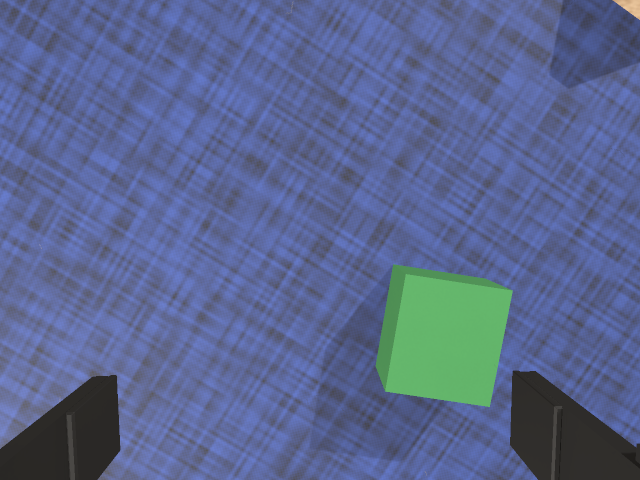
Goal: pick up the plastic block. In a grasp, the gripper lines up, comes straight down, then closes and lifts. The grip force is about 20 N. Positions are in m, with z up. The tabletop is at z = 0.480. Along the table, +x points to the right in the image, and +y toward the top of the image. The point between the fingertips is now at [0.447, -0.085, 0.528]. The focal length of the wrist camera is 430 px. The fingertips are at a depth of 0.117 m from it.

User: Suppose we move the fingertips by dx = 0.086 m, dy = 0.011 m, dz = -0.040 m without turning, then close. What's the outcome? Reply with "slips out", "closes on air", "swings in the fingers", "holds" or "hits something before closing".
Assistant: hits something before closing

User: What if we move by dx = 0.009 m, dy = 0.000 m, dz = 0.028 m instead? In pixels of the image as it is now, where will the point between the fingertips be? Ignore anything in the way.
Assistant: [358, 476]

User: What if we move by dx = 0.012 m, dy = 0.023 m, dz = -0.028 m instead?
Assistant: [351, 302]
